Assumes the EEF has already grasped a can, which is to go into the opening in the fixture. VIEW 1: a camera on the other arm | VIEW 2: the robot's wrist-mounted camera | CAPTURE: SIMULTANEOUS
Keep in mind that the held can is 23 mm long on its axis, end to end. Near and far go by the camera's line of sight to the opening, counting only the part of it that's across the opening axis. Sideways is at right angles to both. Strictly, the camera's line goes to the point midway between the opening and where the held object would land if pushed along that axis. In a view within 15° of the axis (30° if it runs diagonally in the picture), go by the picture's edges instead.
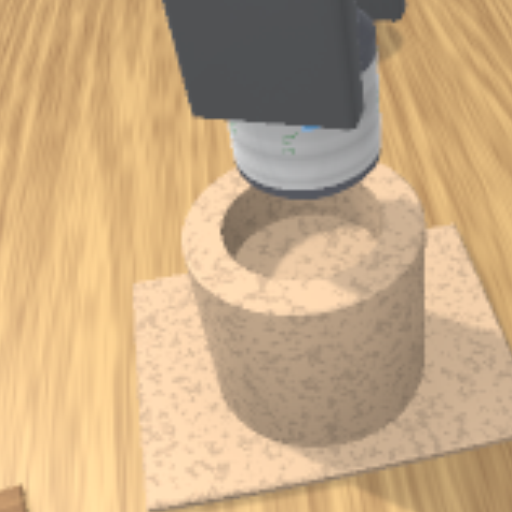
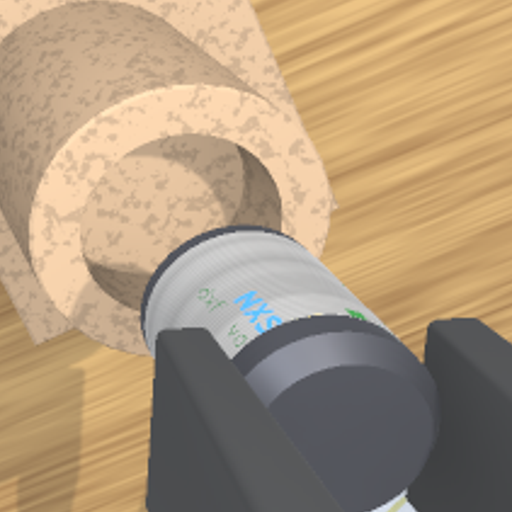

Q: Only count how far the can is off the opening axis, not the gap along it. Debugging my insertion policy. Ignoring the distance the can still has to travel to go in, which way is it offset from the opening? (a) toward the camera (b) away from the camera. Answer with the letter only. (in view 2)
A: b
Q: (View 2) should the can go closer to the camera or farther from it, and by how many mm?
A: closer to the camera, 2 mm
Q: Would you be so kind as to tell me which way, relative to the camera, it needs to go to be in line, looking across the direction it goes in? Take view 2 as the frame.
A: Toward the camera
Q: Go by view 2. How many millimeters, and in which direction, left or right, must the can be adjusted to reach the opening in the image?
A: 1 mm, right
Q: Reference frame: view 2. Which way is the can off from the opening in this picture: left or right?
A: left
